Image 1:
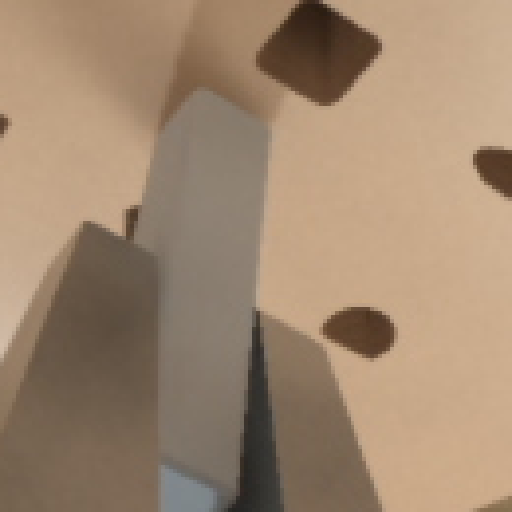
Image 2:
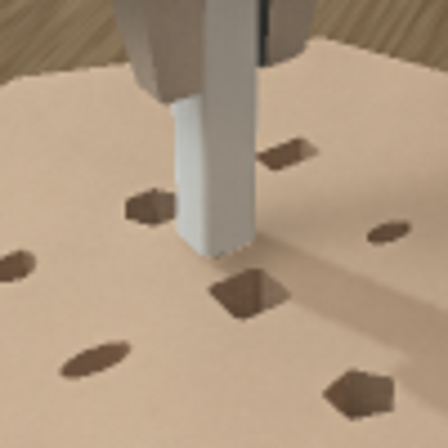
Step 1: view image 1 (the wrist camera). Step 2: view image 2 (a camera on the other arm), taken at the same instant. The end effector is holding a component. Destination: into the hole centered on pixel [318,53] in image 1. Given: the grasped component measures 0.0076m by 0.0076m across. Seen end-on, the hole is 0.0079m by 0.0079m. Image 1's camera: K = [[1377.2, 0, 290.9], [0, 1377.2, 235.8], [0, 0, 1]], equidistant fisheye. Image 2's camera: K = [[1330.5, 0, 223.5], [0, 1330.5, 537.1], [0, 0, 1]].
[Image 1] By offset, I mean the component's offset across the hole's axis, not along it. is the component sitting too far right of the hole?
no
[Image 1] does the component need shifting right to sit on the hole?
yes
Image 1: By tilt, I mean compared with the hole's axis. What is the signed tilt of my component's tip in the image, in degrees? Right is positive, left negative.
2.4°
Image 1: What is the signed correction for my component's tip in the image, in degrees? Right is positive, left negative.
-2.4°
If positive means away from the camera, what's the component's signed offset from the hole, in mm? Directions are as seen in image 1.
+8.0 mm
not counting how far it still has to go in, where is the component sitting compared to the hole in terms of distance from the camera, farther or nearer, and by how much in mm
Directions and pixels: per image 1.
farther, 8.0 mm
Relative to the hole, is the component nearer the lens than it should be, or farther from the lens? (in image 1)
Farther
